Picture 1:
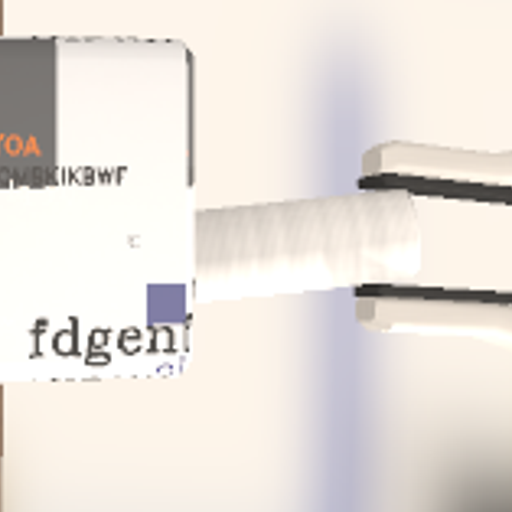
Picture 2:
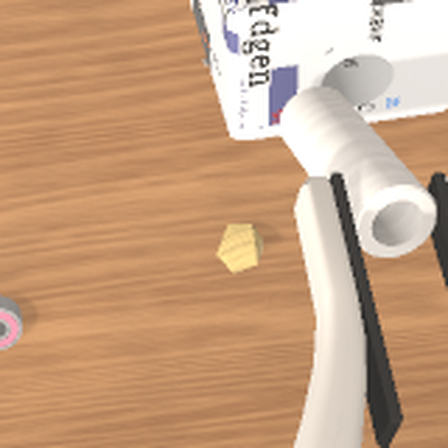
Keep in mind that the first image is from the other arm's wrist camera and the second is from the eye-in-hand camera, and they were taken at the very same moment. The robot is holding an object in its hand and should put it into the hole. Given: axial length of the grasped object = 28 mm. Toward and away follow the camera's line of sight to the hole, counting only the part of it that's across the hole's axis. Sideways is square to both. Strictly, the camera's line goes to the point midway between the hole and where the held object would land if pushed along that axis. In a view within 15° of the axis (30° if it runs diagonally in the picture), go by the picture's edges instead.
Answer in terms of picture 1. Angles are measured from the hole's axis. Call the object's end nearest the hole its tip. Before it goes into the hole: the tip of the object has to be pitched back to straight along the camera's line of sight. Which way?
Toward the lens
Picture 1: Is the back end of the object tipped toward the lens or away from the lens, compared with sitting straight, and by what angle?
Toward the lens, 17°
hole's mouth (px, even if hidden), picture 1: (150, 189)
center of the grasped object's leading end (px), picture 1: (191, 256)
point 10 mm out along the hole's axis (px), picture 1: (226, 189)
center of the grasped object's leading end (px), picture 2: (314, 119)
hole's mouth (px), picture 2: (357, 81)
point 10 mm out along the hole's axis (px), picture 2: (377, 127)
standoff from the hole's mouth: 5.7 mm
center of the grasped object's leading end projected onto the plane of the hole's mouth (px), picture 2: (304, 92)
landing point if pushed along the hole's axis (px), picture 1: (147, 257)
